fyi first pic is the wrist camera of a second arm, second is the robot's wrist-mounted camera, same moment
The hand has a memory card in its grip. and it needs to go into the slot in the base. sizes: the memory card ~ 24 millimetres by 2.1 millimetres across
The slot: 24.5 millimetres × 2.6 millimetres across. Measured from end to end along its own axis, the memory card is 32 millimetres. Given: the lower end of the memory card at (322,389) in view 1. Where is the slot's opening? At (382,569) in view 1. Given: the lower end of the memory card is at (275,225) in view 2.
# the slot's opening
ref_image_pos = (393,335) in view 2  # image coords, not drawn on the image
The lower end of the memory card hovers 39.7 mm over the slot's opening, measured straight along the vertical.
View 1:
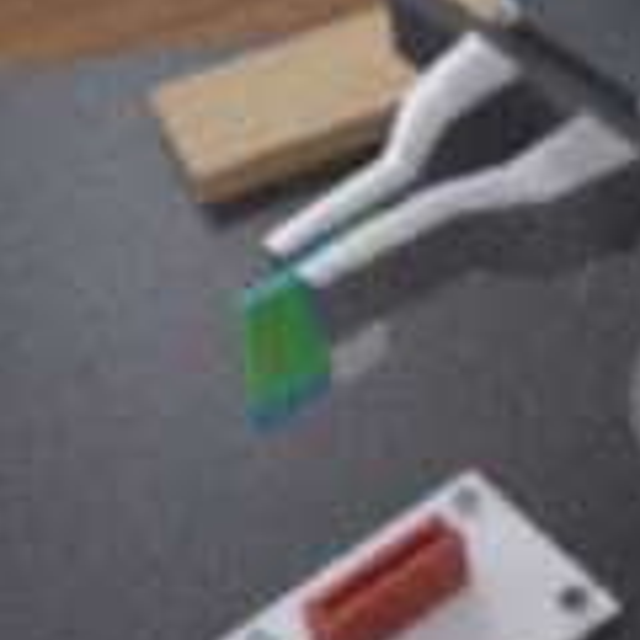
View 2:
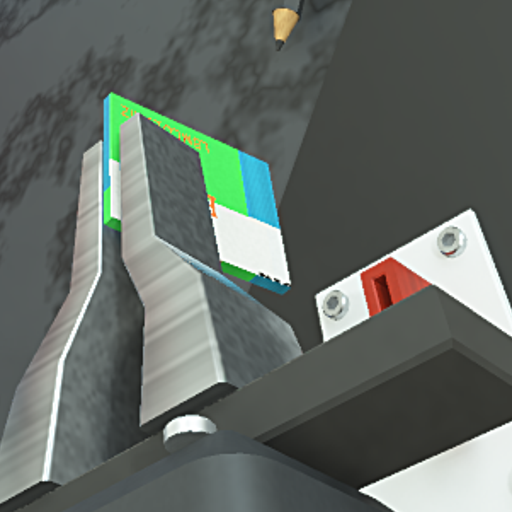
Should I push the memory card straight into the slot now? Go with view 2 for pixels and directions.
Not yet. Tilt the memory card's rear end 8.0 degrees toward the top of the picture and 6.0 degrees to the near side, pivoting on its leading end. Shift the memory card 5 mm toward the bottom of the picture and 4 mm to the far side. Then push it straight in.
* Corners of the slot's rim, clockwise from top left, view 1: (318,605), (435,524), (444,534), (328,614)
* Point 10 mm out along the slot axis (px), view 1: (373,532)
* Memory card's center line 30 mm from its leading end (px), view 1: (313,267)
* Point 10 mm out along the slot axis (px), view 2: (359,314)
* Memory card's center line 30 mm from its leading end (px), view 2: (118,158)
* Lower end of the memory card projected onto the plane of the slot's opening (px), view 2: (421,319)
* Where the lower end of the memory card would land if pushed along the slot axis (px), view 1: (358,547)

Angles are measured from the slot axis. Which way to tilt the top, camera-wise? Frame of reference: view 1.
Away from the camera.

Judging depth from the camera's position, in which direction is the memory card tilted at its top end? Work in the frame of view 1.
Toward the camera's position
